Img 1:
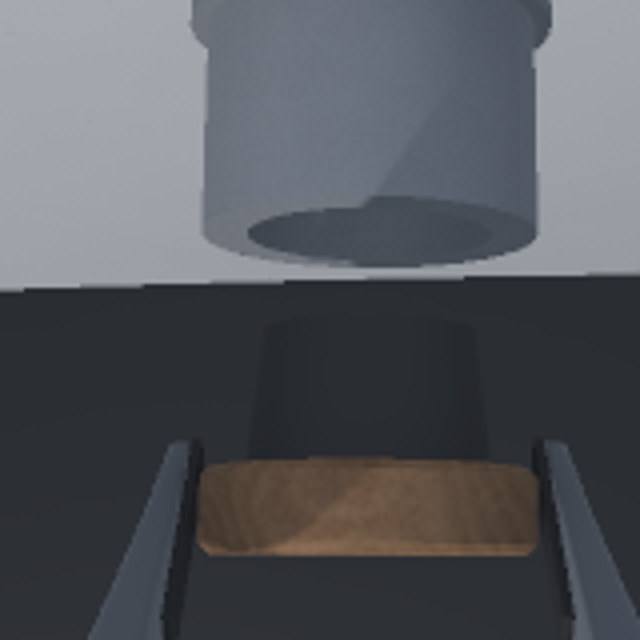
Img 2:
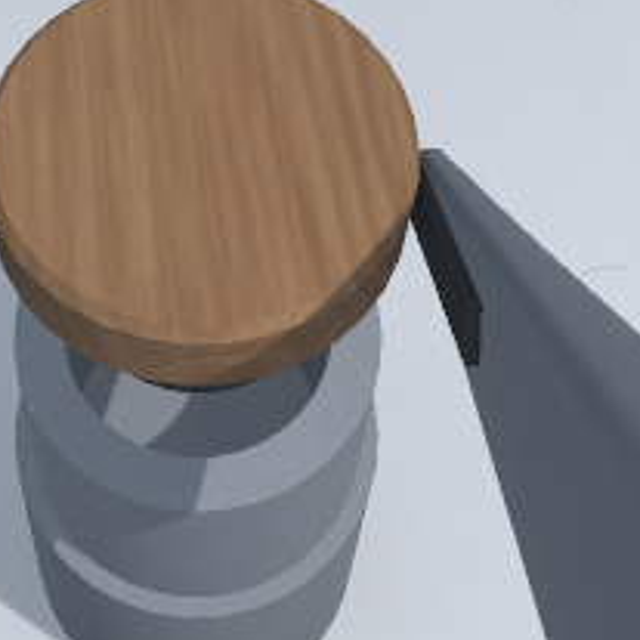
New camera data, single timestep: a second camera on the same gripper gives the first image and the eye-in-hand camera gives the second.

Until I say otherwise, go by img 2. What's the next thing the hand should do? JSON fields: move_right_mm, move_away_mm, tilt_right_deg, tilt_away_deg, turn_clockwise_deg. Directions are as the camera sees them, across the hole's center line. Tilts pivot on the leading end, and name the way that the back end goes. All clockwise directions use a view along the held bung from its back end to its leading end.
{"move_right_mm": 0.0, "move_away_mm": 0.3, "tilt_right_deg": 0, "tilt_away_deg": 0, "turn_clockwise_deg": 0}
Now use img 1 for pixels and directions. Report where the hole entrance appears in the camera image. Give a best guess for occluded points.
(369, 235)
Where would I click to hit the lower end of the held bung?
(369, 331)
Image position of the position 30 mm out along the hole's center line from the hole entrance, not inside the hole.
(368, 506)
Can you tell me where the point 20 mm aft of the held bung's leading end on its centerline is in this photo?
(367, 514)
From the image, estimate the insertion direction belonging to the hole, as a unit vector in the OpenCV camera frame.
[0.01, -0.99, 0.10]
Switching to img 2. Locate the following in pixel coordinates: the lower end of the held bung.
(198, 274)
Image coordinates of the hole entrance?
(197, 324)
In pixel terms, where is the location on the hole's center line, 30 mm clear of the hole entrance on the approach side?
(199, 162)
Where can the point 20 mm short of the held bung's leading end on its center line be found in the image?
(199, 160)
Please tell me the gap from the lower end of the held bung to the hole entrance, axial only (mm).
10.8 mm
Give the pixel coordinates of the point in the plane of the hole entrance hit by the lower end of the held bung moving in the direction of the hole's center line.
(197, 327)
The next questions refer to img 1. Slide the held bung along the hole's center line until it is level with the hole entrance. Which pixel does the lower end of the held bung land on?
(369, 235)
